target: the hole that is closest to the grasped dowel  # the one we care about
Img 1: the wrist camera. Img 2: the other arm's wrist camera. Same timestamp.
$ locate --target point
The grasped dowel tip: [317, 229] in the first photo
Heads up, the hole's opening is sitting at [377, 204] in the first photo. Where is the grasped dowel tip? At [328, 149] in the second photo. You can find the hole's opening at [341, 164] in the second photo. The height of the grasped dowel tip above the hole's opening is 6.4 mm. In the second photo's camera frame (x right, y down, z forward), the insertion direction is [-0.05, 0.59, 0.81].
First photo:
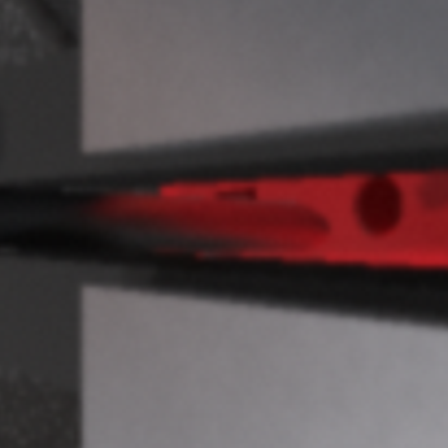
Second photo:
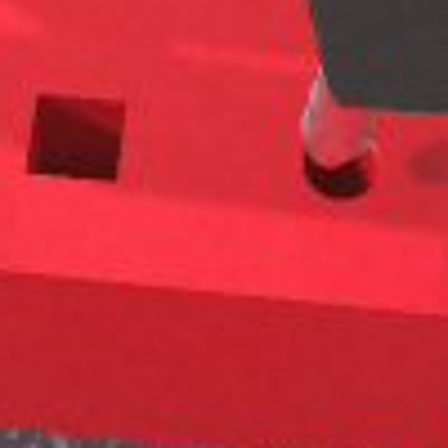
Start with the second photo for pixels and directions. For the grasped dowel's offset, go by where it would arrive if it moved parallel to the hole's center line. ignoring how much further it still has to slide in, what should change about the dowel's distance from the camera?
make it farther
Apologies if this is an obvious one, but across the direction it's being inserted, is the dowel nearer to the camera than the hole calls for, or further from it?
nearer
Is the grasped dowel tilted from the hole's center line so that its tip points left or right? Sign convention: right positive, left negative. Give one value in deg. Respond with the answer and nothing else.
-5
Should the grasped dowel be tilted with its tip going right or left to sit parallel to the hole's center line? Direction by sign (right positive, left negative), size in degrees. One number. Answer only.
5
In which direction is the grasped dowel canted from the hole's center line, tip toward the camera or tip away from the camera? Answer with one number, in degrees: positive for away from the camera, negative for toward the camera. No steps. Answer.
-1
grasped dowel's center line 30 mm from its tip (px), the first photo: [76, 220]
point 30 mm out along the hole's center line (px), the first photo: [125, 199]
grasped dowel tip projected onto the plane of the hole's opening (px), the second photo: [321, 188]
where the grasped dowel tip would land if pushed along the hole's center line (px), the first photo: [367, 229]
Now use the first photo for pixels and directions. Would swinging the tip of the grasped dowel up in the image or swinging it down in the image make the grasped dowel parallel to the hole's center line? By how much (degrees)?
up, 1 deg
